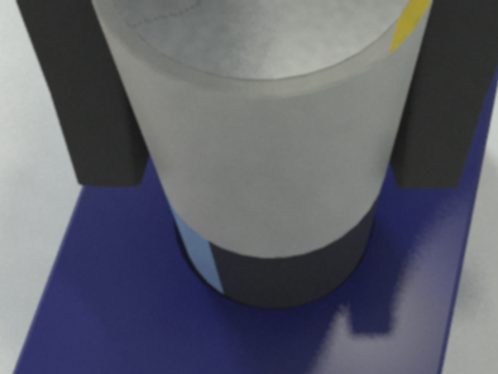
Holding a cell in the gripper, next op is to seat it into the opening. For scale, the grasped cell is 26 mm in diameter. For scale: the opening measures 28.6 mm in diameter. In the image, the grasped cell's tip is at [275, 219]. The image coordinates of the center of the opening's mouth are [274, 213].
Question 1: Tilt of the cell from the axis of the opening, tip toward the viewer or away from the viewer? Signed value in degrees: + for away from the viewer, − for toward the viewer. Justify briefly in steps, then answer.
If it were straight, the cell would be seen about 24° from end-on
It's seen about 24° from end-on
Its rear end leans 24 - 24 = 0°
Answer: 0

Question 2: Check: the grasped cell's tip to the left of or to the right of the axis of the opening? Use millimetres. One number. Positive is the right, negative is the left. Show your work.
Tip at [275, 219], opening at [274, 213]
Gap along the axis ≈ 1.6 mm
Pushed straight in, it lands at [276, 224]
Its miss has a component of 1.4 px to the right
Scale that way ≈ 7.06 px/mm
Offset = 1.4 / 7.06 = 0.2 mm
Answer: 0.2

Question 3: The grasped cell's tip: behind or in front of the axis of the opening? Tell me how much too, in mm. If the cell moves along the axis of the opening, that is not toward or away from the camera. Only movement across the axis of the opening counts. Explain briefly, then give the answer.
Tip at [275, 219], opening at [274, 213]
Gap along the axis ≈ 1.6 mm
Pushed straight in, it lands at [276, 224]
Its miss has a component of 10.6 px toward the viewer
Scale that way ≈ 6.51 px/mm
Offset = 10.6 / 6.51 = 1.6 mm
Answer: 1.6 mm in front

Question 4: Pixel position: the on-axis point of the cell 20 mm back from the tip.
[272, 147]

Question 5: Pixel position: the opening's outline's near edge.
[279, 309]

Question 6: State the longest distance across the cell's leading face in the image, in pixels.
186

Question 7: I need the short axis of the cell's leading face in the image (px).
171

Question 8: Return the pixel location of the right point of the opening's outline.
[374, 208]

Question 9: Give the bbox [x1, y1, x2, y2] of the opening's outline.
[174, 125, 374, 309]

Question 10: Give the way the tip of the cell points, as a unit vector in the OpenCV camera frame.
[0.00, 0.29, 0.96]

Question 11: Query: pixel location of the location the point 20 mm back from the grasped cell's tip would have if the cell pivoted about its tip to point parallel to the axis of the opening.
[272, 147]
